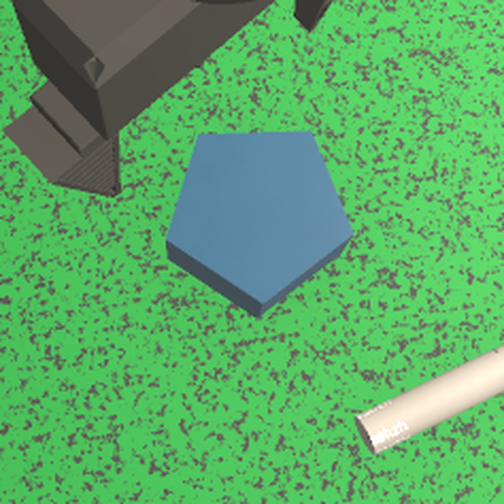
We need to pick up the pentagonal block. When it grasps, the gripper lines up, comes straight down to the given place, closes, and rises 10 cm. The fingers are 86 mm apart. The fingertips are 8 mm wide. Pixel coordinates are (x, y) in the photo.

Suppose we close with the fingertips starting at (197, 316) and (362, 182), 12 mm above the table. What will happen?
It's held firmly, and lifts cleanly.
